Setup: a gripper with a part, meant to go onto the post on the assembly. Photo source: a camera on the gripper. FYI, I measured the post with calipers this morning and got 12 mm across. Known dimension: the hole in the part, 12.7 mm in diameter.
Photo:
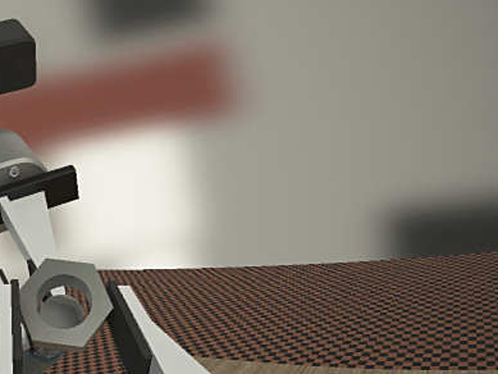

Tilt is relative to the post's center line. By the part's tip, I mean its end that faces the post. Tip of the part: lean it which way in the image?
Left
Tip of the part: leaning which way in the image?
Right
